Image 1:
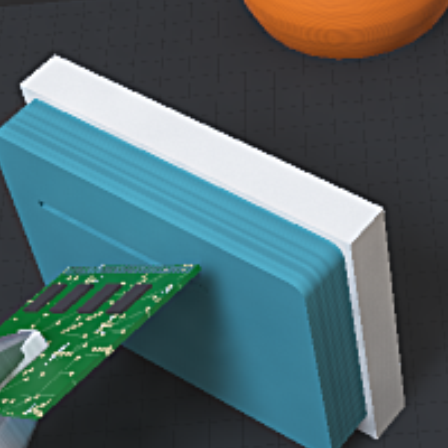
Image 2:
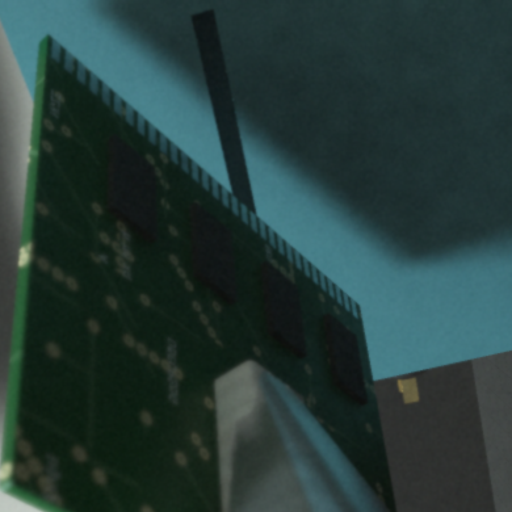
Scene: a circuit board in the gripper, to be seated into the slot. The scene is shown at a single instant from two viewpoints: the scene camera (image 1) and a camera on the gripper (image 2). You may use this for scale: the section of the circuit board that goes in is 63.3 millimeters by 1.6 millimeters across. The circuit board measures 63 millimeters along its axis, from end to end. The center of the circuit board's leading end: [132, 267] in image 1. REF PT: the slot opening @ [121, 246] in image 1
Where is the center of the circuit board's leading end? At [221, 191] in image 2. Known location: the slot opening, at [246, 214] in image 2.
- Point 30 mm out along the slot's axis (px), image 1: [50, 315]
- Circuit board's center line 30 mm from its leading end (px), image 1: [58, 333]
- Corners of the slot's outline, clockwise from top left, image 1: [38, 200], [207, 288], [208, 294], [40, 206]
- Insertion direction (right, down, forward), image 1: [0.57, -0.67, 0.49]
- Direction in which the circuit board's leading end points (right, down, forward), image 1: [0.57, -0.62, 0.54]
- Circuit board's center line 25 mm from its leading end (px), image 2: [232, 328]
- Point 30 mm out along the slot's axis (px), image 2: [278, 368]
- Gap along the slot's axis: 5.9 mm
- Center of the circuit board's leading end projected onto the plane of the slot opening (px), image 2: [216, 163]
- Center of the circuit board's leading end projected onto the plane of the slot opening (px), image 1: [146, 254]
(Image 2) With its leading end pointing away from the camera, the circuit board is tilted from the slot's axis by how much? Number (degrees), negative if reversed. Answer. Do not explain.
0
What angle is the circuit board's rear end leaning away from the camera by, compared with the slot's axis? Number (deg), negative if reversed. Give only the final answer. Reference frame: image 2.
0
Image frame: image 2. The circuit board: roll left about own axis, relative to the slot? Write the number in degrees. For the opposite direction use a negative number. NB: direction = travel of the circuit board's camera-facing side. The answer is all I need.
30
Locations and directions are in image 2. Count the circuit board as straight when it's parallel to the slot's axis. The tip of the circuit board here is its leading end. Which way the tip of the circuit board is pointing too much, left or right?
It points too much to the right.
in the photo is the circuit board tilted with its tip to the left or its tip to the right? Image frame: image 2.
right
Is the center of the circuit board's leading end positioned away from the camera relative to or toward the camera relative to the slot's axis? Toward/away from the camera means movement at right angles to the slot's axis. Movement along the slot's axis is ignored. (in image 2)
Toward
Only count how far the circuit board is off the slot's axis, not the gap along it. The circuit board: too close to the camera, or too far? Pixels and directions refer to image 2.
Too close
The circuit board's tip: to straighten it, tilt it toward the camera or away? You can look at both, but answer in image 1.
Toward, by 3°.
